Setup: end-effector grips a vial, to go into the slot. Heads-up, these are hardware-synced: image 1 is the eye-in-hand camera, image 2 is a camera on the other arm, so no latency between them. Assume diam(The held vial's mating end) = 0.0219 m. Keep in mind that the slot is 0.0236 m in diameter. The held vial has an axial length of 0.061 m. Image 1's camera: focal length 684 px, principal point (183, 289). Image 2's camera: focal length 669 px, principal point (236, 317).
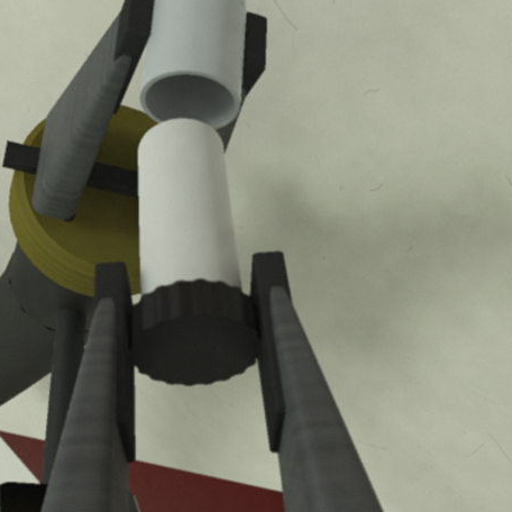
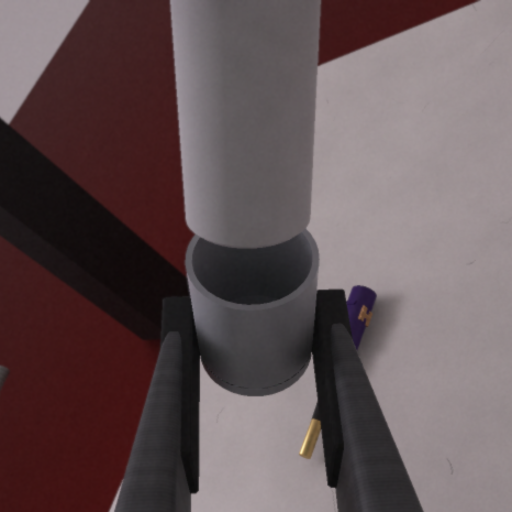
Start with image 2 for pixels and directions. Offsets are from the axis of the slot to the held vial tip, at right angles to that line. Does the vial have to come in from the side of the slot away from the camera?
No
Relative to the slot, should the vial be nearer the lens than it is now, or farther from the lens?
Farther
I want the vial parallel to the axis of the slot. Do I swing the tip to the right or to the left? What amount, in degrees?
right, 1.6 degrees
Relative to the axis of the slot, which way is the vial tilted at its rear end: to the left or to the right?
right
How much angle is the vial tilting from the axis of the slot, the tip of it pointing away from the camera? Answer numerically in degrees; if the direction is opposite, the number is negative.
-18.4
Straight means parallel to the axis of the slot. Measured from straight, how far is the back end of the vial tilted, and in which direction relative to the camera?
18.4°, away from the camera
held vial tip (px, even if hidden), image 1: (180, 150)
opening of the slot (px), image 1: (189, 103)
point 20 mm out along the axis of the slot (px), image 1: (183, 170)
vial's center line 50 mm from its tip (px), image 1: (192, 308)
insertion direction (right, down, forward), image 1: [0.08, -0.93, 0.35]
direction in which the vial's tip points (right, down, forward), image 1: [-0.05, -0.80, 0.60]
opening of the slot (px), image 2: (252, 256)
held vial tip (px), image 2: (248, 221)
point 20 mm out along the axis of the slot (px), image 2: (248, 178)
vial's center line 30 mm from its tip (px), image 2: (245, 42)
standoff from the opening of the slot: 12.7 mm
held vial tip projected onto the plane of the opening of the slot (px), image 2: (250, 267)
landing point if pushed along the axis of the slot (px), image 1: (184, 108)
